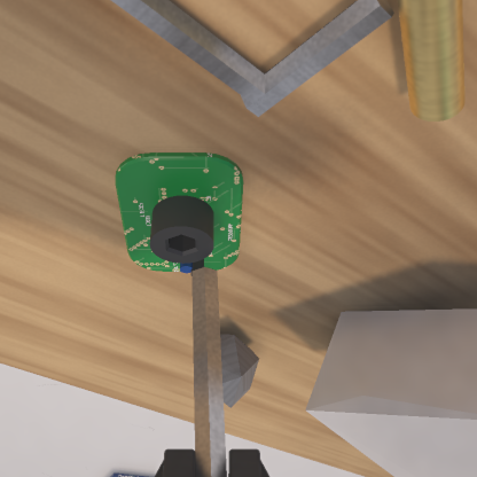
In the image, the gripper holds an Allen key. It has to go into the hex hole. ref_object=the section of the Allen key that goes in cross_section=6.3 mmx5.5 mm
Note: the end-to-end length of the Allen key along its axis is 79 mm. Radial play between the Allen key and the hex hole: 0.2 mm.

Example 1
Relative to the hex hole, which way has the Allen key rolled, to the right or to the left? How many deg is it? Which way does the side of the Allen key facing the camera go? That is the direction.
0.0 degrees

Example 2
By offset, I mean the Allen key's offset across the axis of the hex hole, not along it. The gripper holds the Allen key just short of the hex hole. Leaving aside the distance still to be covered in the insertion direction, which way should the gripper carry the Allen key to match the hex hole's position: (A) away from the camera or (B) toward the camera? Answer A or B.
B

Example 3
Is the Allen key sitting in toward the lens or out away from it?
out

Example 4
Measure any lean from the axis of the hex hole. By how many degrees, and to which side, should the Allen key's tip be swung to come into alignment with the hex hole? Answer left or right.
2.0 degrees, right

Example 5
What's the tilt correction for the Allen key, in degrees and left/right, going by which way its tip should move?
2.0° right

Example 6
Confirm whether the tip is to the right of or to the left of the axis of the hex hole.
right

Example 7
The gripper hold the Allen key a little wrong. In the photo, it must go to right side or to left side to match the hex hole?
Left side
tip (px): (204, 273)
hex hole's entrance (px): (181, 245)
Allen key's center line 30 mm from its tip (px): (209, 410)
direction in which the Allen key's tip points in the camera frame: [-0.04, -0.77, 0.63]
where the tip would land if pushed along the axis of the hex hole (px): (204, 249)
